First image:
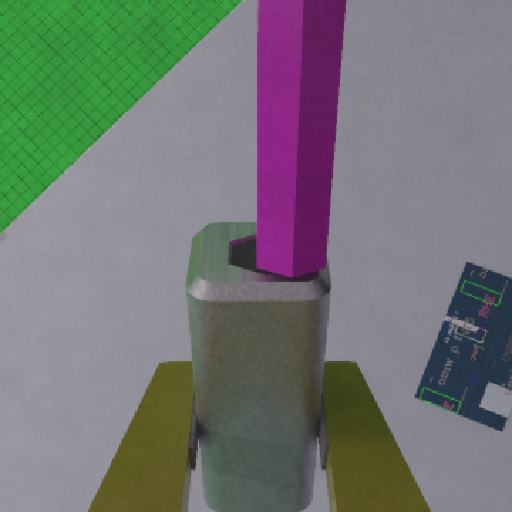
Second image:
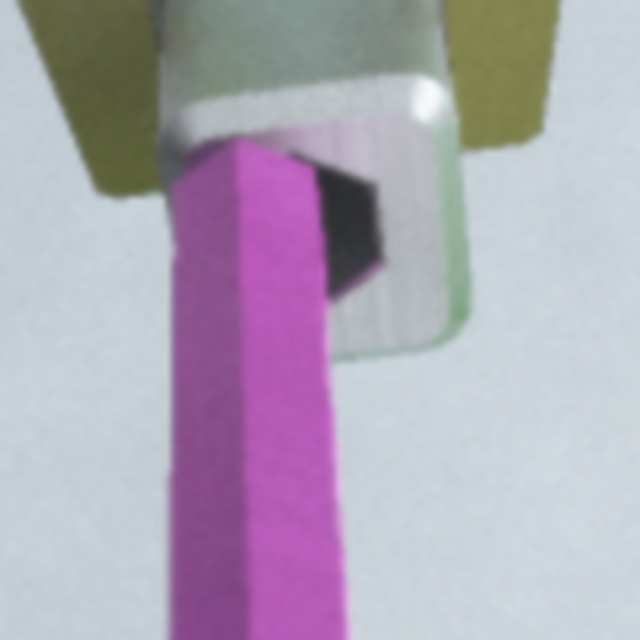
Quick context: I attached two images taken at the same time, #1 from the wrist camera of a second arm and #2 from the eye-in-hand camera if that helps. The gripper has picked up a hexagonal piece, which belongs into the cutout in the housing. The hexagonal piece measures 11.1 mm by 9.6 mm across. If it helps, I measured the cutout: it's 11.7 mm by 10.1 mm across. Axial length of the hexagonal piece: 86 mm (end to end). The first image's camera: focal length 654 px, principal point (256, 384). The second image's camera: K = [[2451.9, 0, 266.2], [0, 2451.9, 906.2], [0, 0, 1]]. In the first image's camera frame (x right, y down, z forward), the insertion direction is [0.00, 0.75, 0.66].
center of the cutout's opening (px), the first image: (265, 252)
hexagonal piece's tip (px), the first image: (290, 258)
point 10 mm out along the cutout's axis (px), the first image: (266, 187)
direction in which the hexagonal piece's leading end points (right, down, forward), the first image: [0.00, 0.78, 0.62]
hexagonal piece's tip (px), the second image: (248, 212)
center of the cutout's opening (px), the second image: (303, 236)
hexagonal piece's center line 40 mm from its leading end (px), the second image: (259, 557)
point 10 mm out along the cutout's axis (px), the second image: (307, 305)
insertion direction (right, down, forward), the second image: [-0.02, -0.66, 0.75]
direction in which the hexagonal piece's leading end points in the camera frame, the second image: [-0.02, -0.70, 0.72]
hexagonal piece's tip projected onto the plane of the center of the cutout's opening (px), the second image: (248, 210)
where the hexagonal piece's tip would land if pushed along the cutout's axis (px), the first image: (290, 260)

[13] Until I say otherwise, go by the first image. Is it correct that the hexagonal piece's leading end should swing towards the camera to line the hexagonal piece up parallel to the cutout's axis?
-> no

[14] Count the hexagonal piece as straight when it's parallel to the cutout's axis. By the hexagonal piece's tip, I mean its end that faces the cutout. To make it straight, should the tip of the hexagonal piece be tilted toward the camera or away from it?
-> The tip should be tilted 3° away from the camera.

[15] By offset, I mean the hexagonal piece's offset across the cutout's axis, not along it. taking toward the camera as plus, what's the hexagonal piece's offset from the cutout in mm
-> +2.3 mm

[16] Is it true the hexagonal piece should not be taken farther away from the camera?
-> No

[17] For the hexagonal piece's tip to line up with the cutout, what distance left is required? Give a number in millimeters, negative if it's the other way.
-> 3.6

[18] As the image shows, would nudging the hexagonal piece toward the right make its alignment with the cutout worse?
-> Yes
